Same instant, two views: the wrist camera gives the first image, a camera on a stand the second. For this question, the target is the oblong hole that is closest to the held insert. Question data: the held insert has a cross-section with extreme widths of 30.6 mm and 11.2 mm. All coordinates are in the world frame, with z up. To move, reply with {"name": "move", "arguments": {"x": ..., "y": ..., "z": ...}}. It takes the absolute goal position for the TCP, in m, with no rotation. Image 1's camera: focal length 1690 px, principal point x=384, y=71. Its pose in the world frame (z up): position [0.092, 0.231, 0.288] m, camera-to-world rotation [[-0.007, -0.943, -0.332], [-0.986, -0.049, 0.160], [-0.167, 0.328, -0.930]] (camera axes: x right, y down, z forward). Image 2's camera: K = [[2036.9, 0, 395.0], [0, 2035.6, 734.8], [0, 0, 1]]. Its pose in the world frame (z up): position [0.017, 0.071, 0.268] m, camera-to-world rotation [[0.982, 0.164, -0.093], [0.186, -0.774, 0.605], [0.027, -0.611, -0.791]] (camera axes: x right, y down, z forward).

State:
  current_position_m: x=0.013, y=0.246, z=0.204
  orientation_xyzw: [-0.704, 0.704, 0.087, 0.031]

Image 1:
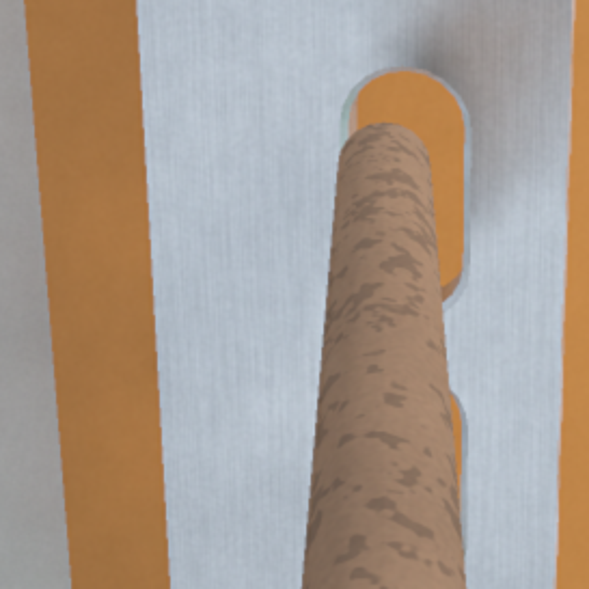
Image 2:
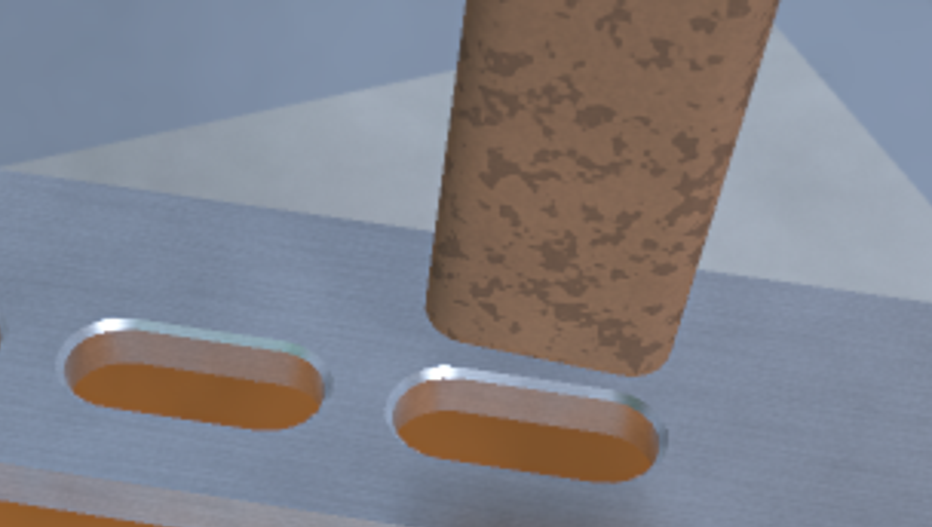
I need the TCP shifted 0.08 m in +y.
{"name": "move", "arguments": {"x": 0.013, "y": 0.326, "z": 0.204}}

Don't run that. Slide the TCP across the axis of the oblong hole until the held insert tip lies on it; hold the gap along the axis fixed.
{"name": "move", "arguments": {"x": 0.012, "y": 0.246, "z": 0.204}}

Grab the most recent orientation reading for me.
[-0.704, 0.704, 0.087, 0.031]
